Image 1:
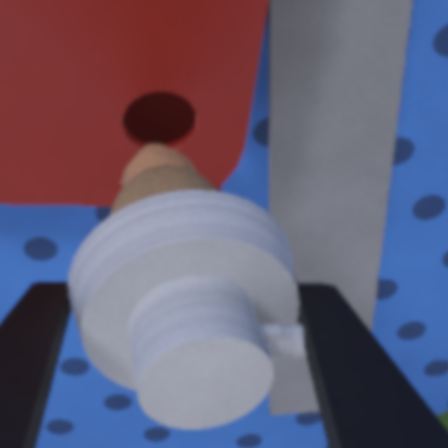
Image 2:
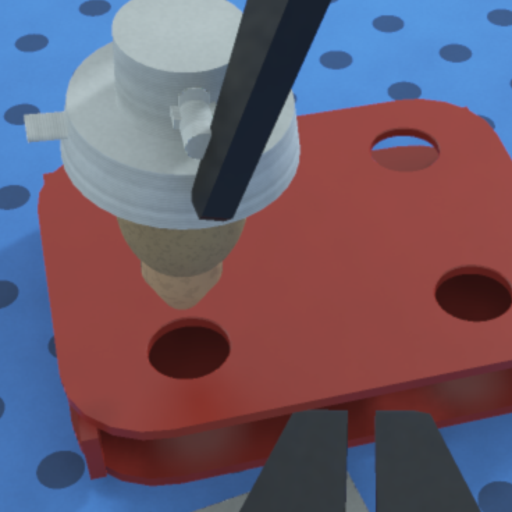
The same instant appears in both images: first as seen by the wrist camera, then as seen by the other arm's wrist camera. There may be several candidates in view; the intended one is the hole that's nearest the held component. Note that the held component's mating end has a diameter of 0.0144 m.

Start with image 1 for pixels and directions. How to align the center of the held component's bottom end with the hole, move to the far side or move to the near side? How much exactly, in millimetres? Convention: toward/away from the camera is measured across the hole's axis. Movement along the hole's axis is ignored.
0.4 mm to the far side

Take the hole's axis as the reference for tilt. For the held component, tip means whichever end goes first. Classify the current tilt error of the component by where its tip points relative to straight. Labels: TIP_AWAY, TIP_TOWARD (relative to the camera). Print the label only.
TIP_AWAY

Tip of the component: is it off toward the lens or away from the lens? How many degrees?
Away from the lens, 4°

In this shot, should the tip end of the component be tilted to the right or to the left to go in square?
It should be tilted to the right.

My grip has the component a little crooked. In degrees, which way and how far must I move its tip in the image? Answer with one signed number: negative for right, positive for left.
-6°

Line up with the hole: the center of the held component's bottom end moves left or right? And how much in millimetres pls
1.7 mm right
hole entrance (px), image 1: (160, 122)
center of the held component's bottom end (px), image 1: (153, 157)
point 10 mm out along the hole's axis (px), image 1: (162, 152)
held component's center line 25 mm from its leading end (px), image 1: (171, 236)
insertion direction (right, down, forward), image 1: [-0.07, -0.67, 0.74]
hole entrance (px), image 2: (188, 347)
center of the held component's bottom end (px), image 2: (181, 296)
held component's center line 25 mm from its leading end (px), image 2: (181, 198)
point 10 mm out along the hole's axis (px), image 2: (183, 310)
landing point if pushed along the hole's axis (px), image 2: (187, 340)
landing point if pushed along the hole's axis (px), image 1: (151, 121)
